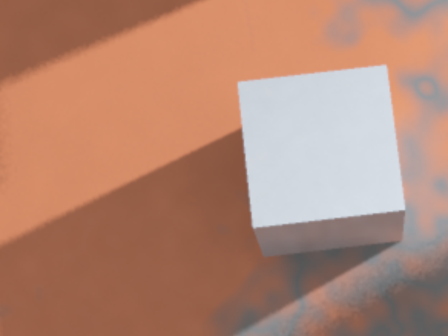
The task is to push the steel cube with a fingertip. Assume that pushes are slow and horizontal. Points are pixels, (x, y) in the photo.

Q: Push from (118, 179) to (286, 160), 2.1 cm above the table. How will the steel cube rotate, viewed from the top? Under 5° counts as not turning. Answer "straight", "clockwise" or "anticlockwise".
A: straight
